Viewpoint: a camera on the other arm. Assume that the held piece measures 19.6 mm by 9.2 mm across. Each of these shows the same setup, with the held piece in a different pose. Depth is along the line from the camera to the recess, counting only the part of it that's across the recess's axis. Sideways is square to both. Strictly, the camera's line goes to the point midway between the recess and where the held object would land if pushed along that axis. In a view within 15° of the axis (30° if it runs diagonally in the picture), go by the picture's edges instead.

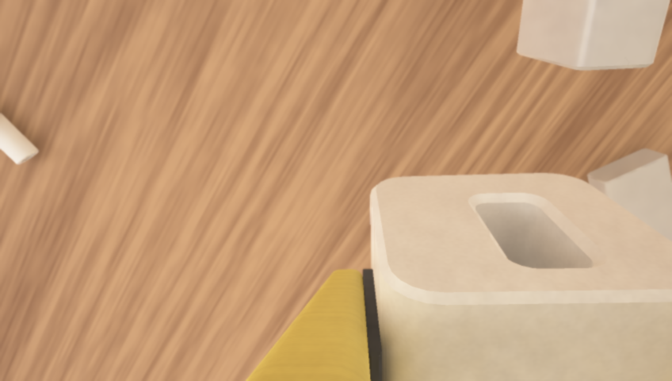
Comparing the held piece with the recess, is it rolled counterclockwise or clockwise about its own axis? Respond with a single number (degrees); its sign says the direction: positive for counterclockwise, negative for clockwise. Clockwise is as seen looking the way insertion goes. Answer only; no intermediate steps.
0
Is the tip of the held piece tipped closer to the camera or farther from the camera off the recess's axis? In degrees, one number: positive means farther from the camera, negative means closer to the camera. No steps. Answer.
1
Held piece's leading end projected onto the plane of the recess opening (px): [542, 223]
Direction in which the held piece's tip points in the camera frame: [0.05, 0.91, 0.41]

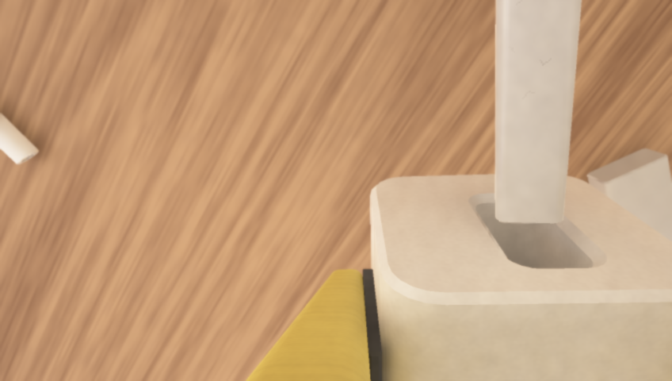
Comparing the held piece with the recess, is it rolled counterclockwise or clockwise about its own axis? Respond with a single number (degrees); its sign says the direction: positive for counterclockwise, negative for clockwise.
-18
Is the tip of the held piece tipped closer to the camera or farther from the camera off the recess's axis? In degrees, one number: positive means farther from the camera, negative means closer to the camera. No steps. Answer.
3
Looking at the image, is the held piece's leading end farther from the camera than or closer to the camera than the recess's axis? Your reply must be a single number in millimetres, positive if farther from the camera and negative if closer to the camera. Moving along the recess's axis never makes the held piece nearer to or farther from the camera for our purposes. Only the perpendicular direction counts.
2.7
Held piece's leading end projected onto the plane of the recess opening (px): [521, 215]
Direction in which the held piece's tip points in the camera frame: [0.16, 0.90, 0.40]

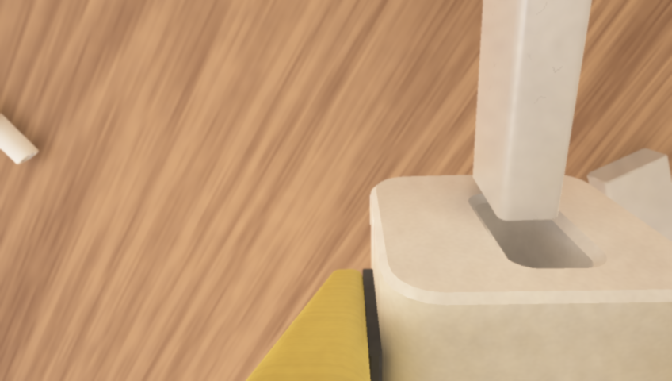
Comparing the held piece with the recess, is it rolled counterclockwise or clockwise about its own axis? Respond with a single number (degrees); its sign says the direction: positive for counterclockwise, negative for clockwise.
-3
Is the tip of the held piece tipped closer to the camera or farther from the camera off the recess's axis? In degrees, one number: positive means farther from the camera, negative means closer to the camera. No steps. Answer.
1
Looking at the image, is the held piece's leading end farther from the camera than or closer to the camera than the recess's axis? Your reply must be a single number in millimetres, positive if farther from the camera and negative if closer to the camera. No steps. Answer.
6.3
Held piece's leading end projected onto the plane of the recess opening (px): [508, 205]
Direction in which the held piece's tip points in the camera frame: [0.08, 0.91, 0.40]

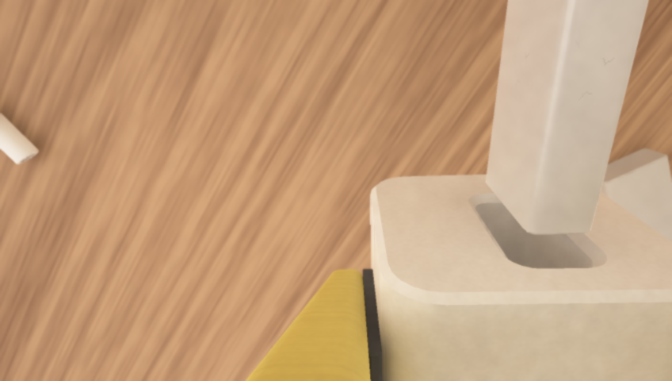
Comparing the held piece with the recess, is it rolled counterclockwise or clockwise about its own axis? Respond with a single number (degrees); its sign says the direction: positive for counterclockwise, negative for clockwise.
0
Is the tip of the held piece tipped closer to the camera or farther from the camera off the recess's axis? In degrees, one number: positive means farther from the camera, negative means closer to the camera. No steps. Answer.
0
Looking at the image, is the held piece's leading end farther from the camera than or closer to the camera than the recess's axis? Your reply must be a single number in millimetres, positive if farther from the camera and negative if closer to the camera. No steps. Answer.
0.0
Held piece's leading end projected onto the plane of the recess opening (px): [527, 224]
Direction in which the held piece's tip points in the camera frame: [0.04, 0.91, 0.40]

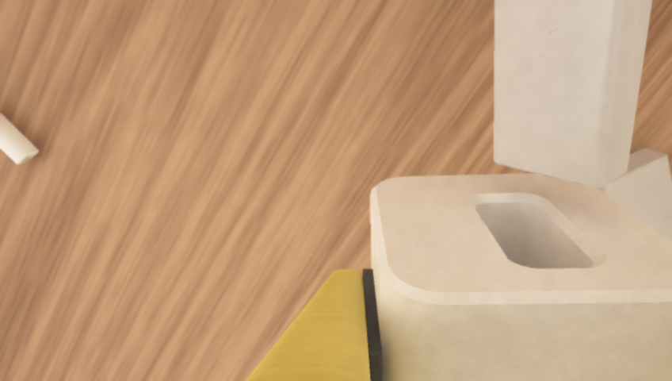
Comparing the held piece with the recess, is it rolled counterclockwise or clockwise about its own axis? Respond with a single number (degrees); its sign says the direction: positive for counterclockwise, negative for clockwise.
34
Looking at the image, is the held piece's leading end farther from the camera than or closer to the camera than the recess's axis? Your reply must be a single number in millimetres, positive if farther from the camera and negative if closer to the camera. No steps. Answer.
10.3
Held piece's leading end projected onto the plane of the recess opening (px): [547, 202]
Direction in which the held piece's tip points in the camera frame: [0.15, 0.91, 0.39]

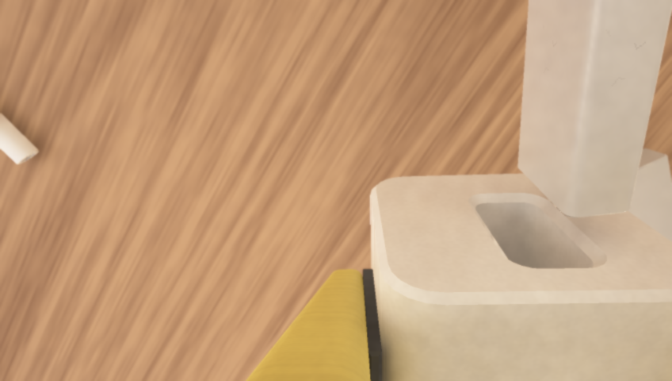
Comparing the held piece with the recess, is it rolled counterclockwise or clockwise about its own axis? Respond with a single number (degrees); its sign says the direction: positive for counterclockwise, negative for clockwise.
0
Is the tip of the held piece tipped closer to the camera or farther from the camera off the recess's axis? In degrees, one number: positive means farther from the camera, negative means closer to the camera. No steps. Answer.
5
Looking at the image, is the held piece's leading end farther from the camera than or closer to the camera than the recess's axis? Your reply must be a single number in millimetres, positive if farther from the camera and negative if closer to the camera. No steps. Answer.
5.3
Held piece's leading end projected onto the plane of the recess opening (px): [560, 216]
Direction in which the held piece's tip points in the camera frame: [0.14, 0.89, 0.44]

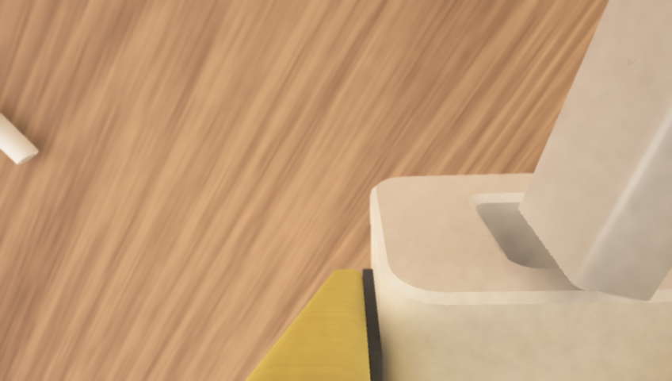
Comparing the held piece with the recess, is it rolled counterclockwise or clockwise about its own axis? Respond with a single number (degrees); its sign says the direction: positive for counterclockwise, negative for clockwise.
-3
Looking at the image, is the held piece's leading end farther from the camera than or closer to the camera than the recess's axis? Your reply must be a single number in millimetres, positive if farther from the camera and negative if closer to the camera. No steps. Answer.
-11.4
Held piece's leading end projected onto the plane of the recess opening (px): [567, 270]
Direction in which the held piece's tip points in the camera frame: [-0.19, 0.89, 0.42]
